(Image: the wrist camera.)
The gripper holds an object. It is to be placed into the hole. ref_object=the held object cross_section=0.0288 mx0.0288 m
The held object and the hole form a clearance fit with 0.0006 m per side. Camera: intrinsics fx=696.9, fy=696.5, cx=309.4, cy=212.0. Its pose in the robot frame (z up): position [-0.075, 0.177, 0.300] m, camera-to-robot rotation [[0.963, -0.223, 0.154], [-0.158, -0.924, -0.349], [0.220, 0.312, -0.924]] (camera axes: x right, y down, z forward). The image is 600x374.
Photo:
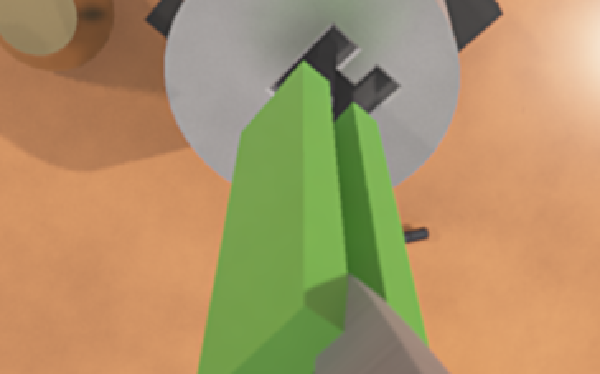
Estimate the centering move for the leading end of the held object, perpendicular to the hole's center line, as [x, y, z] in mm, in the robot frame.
[6.4, -0.6, 2.0]
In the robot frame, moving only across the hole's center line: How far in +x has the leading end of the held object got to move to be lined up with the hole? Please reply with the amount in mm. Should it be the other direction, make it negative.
6.4
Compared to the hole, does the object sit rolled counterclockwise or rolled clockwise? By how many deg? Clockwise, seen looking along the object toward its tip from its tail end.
2 degrees counterclockwise
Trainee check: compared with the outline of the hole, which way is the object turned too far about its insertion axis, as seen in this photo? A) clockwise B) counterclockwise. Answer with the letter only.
B
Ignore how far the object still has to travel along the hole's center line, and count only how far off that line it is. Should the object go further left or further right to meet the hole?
right
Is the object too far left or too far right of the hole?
left
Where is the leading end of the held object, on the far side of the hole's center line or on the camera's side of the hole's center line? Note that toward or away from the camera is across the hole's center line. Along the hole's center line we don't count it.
far side
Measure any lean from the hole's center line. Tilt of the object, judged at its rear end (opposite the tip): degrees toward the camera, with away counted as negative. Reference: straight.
6°
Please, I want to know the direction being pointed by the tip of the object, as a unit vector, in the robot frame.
[0.24, 0.18, -0.96]
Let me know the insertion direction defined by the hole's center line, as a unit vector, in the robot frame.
[0.32, 0.26, -0.91]
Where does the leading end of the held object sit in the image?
[308, 127]
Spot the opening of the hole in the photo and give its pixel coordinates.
[334, 89]
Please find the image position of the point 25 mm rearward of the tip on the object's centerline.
[309, 165]
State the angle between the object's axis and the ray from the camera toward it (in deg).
24
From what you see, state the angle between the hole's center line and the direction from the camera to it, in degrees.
27
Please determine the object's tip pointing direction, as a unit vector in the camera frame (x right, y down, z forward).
[-0.01, -0.51, 0.86]
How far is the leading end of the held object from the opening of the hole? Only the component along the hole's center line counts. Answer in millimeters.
24.2 mm
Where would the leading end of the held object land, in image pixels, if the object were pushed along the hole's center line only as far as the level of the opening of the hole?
[313, 90]
